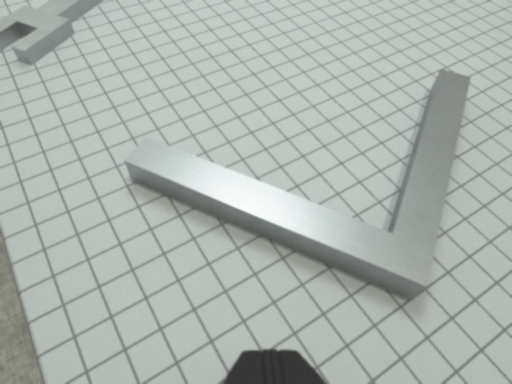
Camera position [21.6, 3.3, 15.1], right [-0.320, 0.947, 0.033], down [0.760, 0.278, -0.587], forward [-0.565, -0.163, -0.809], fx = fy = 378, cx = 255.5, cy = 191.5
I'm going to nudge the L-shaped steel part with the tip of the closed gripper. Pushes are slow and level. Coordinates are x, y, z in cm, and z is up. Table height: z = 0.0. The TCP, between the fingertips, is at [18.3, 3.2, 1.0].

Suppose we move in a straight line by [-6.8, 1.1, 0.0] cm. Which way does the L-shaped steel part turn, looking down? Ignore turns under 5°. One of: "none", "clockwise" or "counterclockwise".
none
